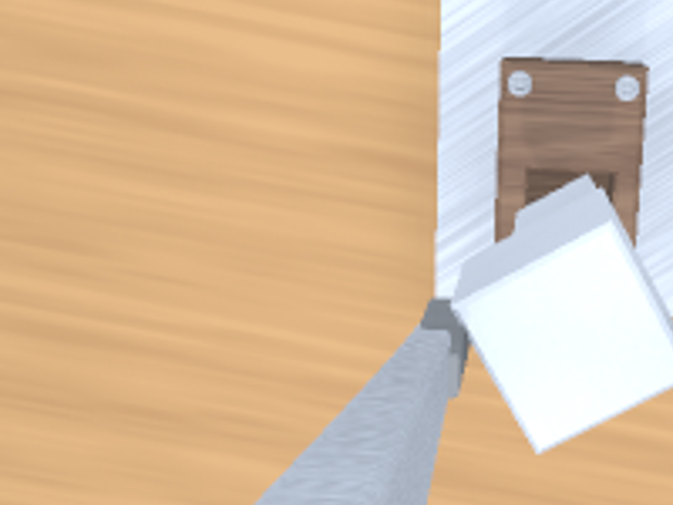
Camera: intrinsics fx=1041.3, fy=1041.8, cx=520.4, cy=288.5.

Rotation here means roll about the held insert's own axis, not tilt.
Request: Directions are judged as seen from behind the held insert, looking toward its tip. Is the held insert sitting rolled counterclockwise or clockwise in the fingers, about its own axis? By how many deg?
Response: counterclockwise, 31.3°
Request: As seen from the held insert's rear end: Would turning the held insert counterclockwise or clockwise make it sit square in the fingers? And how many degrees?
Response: clockwise, 31.3°
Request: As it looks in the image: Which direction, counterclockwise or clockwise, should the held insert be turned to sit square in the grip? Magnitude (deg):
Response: clockwise, 31.3°
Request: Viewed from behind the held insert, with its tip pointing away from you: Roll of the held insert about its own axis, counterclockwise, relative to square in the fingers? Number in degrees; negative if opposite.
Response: +31.3
